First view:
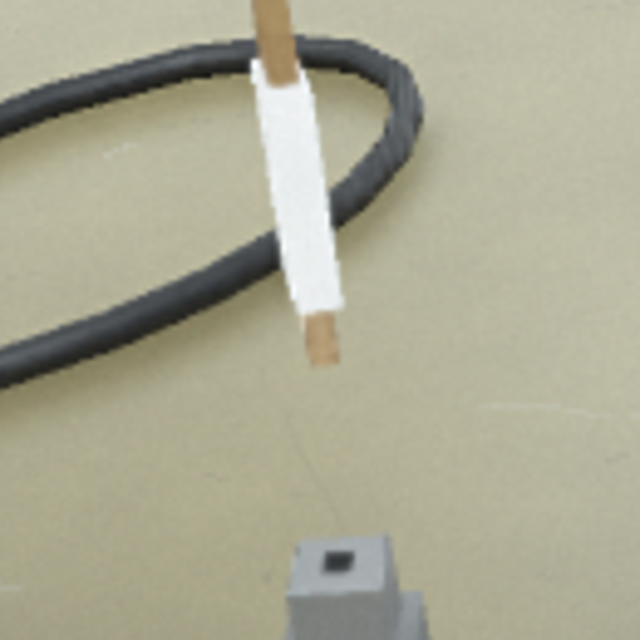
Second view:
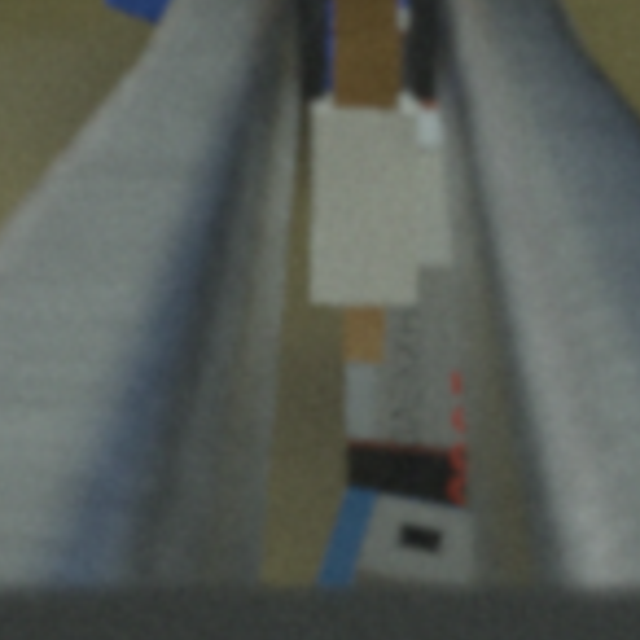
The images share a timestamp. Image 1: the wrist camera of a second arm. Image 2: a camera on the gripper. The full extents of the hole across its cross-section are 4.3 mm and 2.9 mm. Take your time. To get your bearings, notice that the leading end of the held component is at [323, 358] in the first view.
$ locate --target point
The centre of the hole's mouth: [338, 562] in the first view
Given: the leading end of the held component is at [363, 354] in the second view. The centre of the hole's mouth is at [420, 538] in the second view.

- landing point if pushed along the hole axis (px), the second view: [362, 517]
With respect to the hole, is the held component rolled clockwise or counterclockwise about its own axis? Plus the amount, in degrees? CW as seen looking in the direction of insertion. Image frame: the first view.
Unclear from this view: probably between 8° counterclockwise and 37° counterclockwise. A closer look or another angle would help.
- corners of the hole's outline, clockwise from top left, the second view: [401, 522], [444, 530], [438, 554], [395, 545]
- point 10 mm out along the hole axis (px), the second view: [421, 447]
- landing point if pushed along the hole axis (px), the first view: [354, 531]
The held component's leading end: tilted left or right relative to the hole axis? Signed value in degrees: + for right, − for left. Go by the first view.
-1
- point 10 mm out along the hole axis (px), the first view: [320, 468]
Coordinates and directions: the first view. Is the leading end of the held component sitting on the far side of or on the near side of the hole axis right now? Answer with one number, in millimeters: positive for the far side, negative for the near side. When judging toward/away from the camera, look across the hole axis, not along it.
5.8
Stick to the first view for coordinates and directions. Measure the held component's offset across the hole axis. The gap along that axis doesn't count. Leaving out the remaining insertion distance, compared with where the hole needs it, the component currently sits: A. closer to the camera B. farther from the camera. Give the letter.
B
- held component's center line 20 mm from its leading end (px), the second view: [365, 164]
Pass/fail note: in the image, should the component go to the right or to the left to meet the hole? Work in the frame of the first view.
To the left
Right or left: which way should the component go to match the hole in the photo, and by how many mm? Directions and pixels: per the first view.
Left, 2.1 mm
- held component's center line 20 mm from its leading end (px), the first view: [291, 146]
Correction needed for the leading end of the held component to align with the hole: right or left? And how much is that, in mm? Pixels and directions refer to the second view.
5.7 mm right
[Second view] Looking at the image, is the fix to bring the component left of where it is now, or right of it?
The fix is to bring it right.
